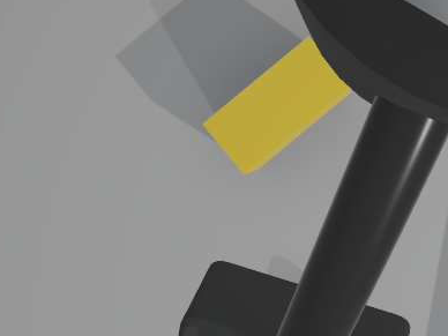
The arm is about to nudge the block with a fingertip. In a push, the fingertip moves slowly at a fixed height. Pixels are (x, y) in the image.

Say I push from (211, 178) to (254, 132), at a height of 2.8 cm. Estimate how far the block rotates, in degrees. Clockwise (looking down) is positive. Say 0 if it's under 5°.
0
